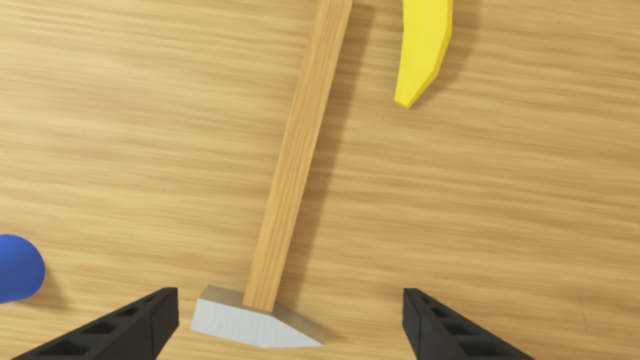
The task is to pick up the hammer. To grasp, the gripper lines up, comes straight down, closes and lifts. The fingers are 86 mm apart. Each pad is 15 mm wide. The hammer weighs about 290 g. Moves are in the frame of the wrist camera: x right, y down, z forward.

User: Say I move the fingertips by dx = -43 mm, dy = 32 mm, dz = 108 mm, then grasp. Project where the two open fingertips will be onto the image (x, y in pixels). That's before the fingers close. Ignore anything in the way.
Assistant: (177, 298) and (303, 298)

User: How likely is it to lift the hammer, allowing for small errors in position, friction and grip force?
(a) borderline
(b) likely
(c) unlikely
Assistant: b

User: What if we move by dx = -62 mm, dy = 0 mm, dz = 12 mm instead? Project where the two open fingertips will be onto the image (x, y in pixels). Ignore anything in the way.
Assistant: (41, 296) and (247, 296)

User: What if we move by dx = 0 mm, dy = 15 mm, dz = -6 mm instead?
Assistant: (172, 353) and (406, 354)

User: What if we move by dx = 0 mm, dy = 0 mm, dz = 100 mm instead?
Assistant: (237, 253) and (368, 254)
